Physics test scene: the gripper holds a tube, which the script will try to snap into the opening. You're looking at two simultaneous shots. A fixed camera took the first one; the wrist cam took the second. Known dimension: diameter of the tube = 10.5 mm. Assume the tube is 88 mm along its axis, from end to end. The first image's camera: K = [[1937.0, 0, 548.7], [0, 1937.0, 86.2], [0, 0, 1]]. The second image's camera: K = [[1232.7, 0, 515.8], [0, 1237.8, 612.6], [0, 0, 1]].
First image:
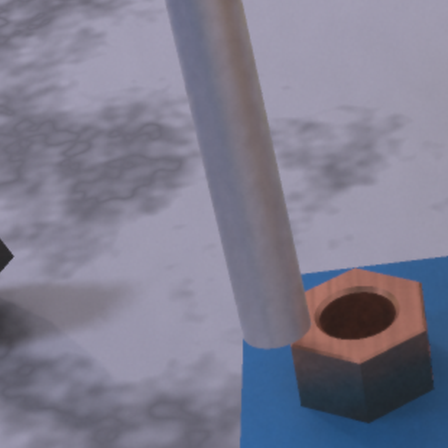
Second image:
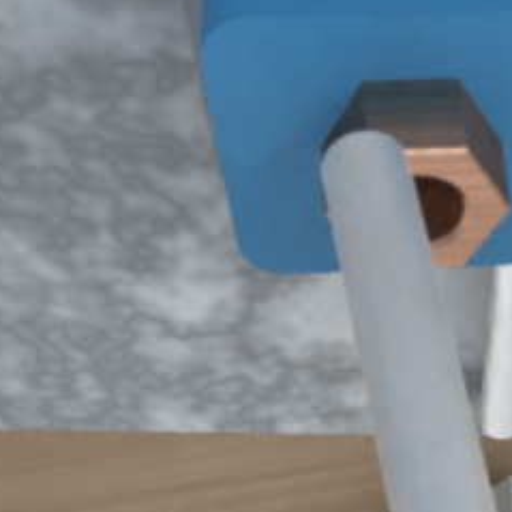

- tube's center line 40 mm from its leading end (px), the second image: x=425, y=434
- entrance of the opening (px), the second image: x=418, y=214
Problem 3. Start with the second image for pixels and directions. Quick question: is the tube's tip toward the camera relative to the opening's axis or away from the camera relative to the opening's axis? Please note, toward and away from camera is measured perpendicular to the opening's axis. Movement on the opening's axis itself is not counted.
toward
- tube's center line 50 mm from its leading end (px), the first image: x=211, y=33
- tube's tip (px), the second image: x=364, y=167
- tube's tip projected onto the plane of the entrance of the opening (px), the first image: x=280, y=348
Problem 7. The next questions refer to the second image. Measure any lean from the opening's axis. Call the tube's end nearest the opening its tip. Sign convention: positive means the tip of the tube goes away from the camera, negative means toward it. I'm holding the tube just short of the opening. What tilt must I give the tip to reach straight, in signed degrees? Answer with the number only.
-3
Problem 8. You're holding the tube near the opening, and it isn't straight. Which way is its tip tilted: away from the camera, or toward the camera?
away
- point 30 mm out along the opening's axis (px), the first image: x=333, y=154
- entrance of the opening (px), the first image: x=357, y=312
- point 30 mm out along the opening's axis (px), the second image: x=437, y=405
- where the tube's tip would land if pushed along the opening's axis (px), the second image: x=363, y=143
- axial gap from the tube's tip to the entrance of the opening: 4 mm
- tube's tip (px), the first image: x=277, y=329
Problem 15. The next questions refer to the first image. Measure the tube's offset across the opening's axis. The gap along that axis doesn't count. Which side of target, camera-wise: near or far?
Near.
